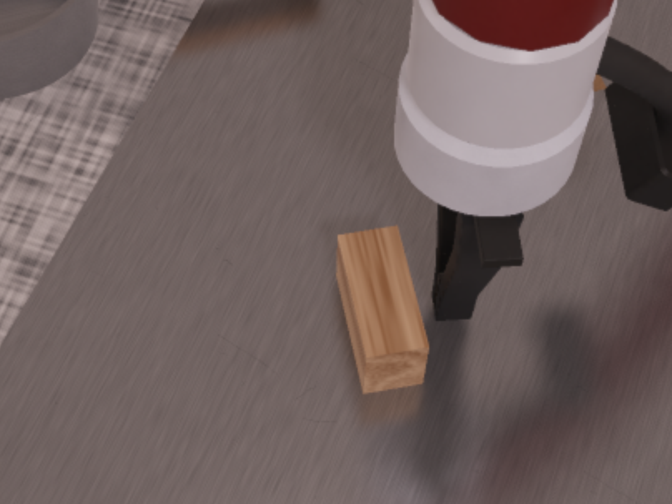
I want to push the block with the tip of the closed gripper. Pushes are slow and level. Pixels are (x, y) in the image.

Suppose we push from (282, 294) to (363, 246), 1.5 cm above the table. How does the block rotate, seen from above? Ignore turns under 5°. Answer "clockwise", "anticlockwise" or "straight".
clockwise
